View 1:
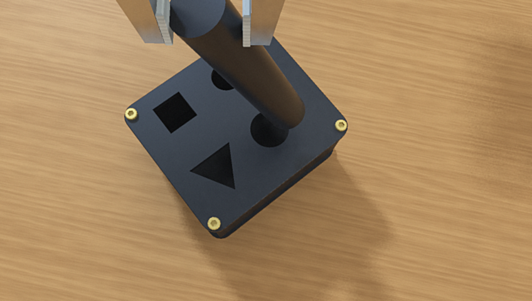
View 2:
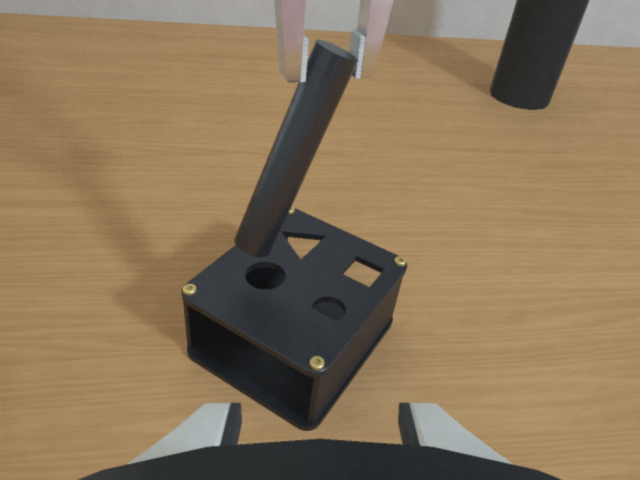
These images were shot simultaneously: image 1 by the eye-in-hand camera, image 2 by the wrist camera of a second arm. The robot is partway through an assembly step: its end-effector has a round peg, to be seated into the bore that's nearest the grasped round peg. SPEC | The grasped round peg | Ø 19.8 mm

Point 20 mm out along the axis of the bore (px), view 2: [266, 247]
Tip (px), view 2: [252, 245]

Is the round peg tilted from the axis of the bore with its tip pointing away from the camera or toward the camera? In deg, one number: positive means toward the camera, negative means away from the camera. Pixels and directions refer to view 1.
-6

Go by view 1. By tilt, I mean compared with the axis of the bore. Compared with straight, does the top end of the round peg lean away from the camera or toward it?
toward
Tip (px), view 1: [286, 111]

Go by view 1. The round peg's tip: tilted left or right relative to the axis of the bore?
Right

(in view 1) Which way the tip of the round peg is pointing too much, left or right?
It points too much to the right.

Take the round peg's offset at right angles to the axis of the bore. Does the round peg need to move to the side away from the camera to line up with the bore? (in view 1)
No
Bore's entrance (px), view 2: [265, 275]
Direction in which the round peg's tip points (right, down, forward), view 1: [0.31, 0.22, 0.92]
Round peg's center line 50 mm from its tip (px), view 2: [289, 160]
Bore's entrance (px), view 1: [269, 128]

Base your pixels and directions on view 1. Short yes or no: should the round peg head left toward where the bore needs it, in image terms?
Yes
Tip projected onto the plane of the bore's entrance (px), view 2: [251, 279]
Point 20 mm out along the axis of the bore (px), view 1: [271, 116]
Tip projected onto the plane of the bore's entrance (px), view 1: [283, 126]

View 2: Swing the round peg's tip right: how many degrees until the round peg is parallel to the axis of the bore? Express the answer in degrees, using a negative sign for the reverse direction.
+19

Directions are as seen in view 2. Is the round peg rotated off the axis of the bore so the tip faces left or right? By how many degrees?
Left, 19 deg
